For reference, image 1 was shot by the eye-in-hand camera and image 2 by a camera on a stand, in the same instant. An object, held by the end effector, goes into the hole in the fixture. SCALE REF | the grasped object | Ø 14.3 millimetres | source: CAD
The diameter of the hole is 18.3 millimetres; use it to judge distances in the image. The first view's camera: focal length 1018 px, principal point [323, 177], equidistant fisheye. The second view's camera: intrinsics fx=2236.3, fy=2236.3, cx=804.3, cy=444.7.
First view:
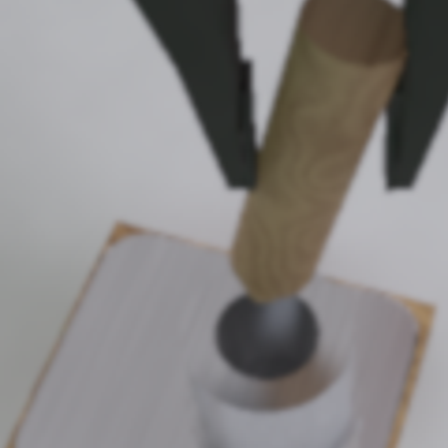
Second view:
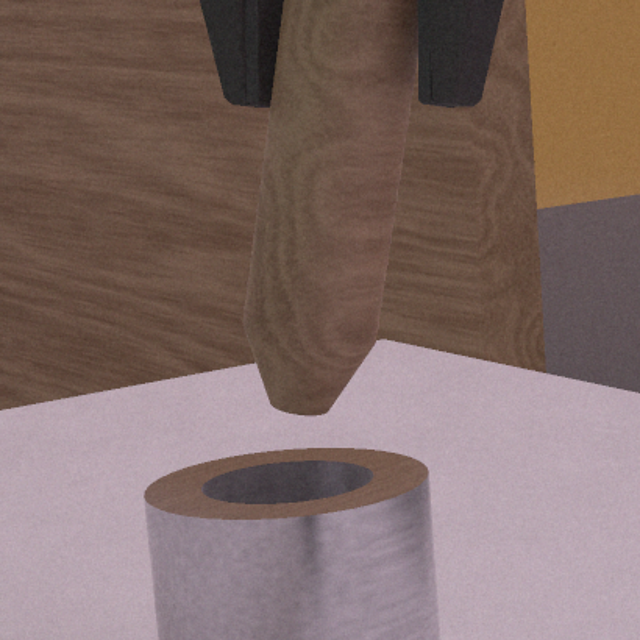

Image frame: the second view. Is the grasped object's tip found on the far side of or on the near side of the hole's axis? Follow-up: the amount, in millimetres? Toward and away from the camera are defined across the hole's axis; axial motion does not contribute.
Far side, 4.7 mm
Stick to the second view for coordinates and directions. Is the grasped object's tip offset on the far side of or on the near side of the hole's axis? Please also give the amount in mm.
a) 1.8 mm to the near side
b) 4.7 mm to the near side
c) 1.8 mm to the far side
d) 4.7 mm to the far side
d
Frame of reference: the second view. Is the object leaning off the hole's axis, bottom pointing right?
No
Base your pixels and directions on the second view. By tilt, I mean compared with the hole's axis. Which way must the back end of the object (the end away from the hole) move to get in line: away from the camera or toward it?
Away from the camera
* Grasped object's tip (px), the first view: [263, 286]
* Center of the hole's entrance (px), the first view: [267, 333]
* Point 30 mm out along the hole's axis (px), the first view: [257, 235]
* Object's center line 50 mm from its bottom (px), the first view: [332, 90]
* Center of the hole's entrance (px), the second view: [288, 481]
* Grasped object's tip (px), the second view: [299, 406]
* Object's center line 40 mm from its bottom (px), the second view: [349, 44]
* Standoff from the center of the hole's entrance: 7.2 mm
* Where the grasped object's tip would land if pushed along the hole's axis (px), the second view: [304, 469]
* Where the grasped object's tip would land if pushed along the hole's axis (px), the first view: [265, 307]
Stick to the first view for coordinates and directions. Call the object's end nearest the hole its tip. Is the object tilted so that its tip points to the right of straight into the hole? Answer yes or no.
no
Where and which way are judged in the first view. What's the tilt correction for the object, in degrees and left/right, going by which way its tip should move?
13.0° right
